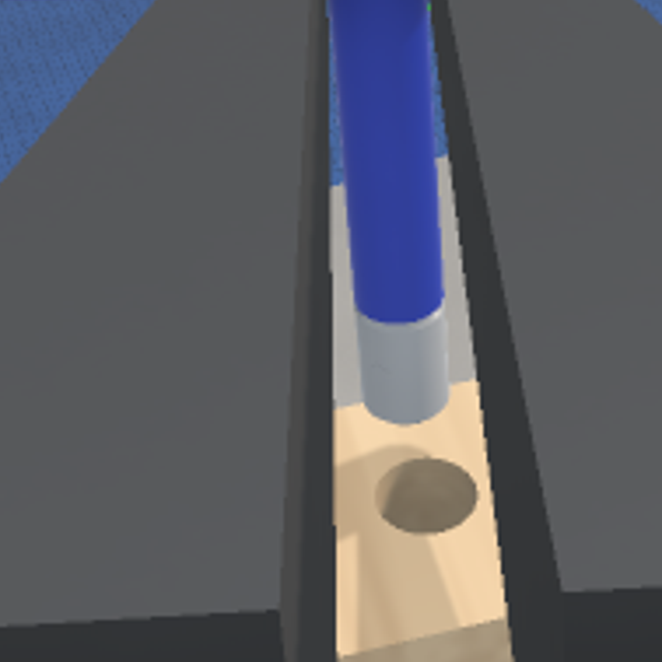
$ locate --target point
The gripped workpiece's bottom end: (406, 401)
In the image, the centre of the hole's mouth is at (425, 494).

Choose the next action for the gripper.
Shift the gripped workpiece 1 mm right and 4 mm toward the camera. Then slide it straight in.
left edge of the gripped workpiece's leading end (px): (372, 403)
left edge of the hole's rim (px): (374, 497)
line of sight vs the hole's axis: 46.4°
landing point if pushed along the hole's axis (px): (410, 469)
